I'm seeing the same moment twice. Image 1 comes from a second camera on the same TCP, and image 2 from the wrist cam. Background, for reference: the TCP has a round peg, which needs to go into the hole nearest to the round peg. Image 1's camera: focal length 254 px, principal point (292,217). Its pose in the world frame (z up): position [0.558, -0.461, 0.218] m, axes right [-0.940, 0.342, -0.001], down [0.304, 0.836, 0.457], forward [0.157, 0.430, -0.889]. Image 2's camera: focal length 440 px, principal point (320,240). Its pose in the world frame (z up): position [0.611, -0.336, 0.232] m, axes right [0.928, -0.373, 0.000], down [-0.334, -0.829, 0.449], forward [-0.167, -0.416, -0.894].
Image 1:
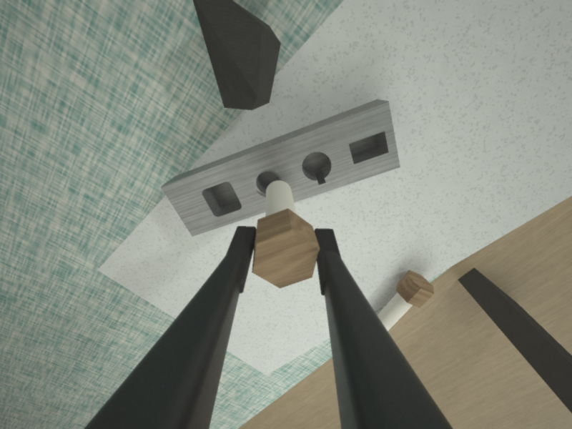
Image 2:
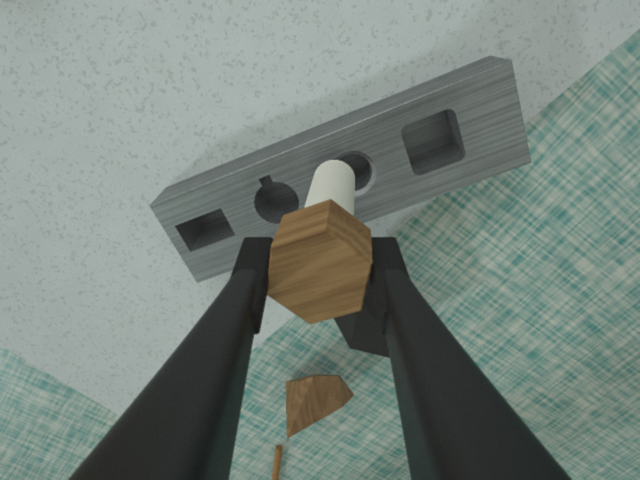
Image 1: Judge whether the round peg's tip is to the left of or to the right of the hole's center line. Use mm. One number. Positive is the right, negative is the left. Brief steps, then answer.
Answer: Tip at (278,192), hole at (267,183)
Gap along the axis ≈ 13.7 mm
Pushed straight in, it lands at (279,186)
Its miss has a component of 12.0 px to the right
Scale that way ≈ 1.27 px/mm
Offset = 12.0 / 1.27 = 9.4 mm
=> 9.4
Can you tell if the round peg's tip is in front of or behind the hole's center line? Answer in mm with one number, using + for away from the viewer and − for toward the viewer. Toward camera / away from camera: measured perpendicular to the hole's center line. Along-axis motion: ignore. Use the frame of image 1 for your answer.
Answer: 0.0
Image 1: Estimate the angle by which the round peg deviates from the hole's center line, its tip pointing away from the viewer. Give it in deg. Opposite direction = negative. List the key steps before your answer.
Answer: If it were straight, the round peg would be seen about 22° from end-on
It's seen about 21° from end-on
Its rear end leans 22 - 21 = 1° toward the viewer, so its tip points away from the viewer
=> 1
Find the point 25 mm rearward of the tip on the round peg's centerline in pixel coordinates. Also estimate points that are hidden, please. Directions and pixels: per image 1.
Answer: (280,206)
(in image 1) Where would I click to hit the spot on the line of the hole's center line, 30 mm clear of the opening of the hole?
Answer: (264,198)
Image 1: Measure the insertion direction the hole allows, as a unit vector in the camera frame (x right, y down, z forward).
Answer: [0.00, -0.46, 0.89]
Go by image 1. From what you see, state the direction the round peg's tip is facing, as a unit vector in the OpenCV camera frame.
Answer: [-0.08, -0.45, 0.89]
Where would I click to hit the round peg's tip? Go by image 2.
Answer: (334,180)
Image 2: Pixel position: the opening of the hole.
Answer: (352,174)
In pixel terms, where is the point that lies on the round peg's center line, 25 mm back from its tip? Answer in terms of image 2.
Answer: (330,200)
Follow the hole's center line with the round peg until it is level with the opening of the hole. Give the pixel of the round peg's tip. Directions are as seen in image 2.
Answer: (333,170)
